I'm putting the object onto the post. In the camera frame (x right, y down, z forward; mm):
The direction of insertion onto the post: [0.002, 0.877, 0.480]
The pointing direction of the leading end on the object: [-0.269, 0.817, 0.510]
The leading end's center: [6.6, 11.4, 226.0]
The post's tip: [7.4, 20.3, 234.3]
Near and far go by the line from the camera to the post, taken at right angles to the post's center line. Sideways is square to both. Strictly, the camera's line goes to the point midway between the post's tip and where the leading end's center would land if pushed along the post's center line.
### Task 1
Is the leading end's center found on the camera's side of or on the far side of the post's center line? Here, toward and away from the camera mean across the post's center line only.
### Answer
camera's side
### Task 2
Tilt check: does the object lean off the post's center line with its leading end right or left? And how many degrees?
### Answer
left, 16°
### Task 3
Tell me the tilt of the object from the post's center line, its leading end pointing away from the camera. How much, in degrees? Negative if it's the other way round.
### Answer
3
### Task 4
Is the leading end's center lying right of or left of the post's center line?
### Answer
left
